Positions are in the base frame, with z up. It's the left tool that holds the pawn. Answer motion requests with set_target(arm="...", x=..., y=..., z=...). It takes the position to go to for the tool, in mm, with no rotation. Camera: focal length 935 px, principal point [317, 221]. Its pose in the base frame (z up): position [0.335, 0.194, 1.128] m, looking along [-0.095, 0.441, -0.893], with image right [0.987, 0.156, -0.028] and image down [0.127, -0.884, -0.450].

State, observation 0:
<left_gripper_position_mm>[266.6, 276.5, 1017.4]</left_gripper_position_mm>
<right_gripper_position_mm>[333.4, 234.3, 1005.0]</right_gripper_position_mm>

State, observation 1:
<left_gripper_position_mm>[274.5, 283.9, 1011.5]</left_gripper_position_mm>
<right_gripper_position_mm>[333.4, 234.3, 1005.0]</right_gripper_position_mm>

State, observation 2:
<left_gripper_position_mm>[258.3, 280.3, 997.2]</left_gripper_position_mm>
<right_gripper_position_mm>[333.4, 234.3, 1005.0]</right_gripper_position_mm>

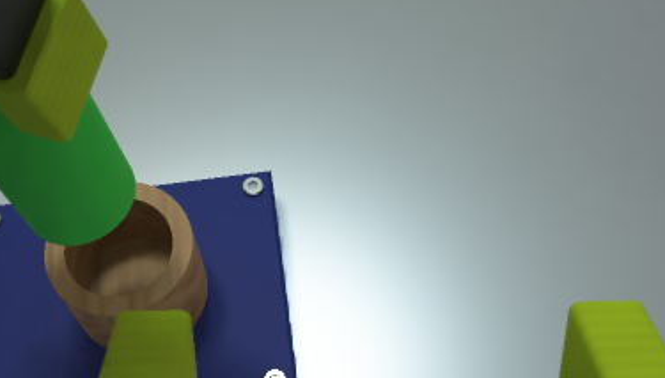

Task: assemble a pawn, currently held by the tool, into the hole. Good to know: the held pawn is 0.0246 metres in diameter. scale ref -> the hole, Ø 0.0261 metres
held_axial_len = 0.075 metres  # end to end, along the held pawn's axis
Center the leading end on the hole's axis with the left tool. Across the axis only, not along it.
set_target(arm="left", x=260.8, y=280.9, z=997.2)

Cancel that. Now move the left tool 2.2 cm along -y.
set_target(arm="left", x=258.3, y=258.3, z=997.2)
